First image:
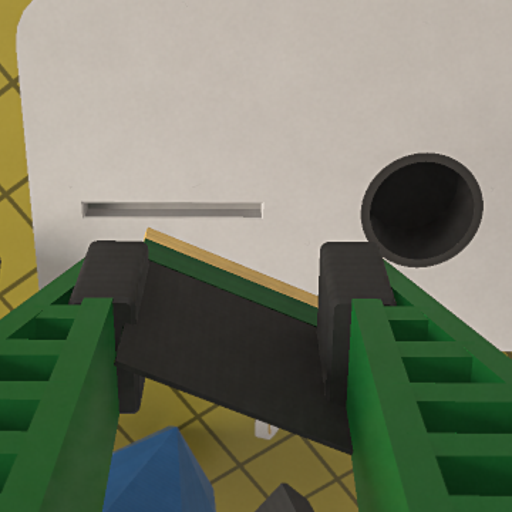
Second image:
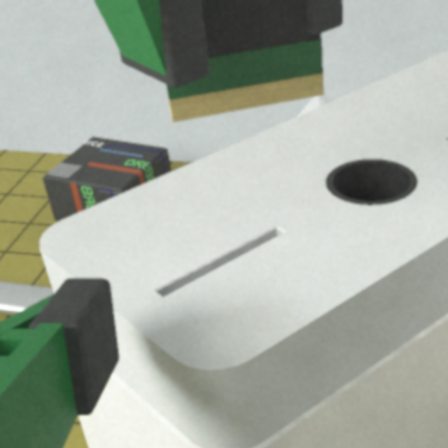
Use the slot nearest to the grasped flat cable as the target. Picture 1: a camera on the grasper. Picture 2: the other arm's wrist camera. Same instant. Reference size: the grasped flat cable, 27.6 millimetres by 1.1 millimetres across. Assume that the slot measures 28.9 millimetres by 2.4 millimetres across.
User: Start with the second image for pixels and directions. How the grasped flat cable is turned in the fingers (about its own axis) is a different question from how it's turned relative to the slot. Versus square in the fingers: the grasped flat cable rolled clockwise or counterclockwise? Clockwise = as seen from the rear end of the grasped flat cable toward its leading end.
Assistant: Clockwise
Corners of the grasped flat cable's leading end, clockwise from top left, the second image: [172, 119], [321, 92], [323, 95], [173, 122]

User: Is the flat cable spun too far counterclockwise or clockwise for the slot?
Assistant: Clockwise

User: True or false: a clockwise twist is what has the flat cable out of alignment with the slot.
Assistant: True
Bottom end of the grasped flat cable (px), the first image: [239, 267]
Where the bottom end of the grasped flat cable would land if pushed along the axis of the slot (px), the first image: [240, 201]
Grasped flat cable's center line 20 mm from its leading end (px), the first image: [237, 334]
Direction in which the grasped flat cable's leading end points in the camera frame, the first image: [0.01, -0.44, 0.90]
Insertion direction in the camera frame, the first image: [0.01, -0.44, 0.90]
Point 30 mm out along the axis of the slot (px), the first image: [158, 288]
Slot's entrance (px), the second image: [222, 259]
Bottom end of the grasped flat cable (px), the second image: [249, 107]
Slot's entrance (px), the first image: [172, 210]
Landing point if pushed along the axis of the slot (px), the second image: [261, 233]
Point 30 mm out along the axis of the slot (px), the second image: [202, 110]

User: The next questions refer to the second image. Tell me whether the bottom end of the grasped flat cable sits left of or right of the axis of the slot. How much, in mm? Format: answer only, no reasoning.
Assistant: 8 mm right
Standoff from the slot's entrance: 26 mm

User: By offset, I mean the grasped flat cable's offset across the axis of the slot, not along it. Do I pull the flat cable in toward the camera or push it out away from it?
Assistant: Pull it in toward the camera, 8 mm.
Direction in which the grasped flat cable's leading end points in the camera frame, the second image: [0.03, 0.76, 0.65]
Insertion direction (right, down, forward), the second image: [0.03, 0.76, 0.65]

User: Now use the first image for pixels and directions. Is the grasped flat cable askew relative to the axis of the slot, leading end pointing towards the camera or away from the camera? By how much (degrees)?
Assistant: 0°
